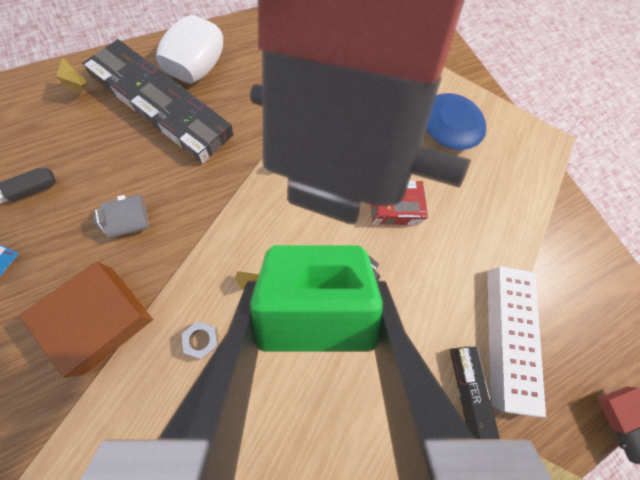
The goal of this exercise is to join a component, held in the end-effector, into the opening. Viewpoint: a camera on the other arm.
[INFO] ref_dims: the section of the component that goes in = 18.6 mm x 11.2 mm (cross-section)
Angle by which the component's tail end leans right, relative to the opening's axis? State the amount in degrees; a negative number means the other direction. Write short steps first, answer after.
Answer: Tip at (327, 204)
30 mm back along its center line: (346, 72)
If it were straight, that would be at (330, 69)
The difference has a component of 16.2 px right
At about 4.97 px/mm, that's 16.2 / 4.97 = 3.3 mm
Its tail end leans asin(3.3 / 30) = 6° that way, so its tip points left
=> +6
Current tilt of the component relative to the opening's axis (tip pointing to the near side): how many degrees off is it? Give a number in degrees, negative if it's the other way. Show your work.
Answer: If it were straight, the component would be seen about 69° from end-on
It's seen about 58° from end-on
Its tail end leans 69 - 58 = 11° to the near side, so its tip points to the far side
=> -11
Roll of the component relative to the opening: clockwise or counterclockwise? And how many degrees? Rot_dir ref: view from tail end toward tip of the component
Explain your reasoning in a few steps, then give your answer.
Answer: Across its tip, its midline runs from (297, 193) to (360, 215)
Matched to the opening, that would run from (293, 201) to (361, 207)
So it's rolled about 25° clockwise
=> 25° clockwise
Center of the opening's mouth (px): (327, 276)
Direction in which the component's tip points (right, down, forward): [-0.10, 0.78, 0.61]
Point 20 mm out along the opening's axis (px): (328, 210)
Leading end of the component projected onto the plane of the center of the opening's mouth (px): (326, 276)
